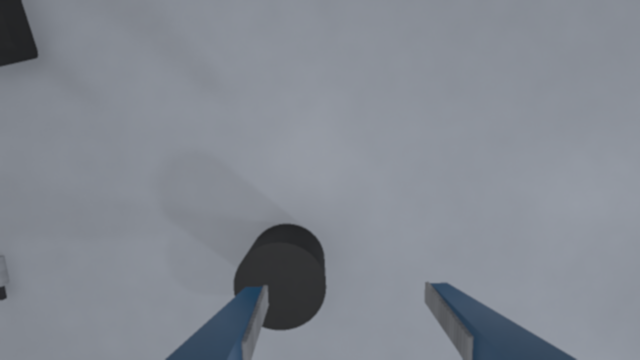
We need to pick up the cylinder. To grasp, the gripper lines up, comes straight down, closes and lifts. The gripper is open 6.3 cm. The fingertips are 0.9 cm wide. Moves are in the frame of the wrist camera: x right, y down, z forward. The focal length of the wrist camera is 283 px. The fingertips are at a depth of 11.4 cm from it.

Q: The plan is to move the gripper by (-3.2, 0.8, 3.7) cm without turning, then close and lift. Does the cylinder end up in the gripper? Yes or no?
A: Yes

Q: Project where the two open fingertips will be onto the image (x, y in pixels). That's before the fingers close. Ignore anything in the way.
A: (220, 281) and (338, 278)

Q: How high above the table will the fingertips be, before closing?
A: 3.0 cm
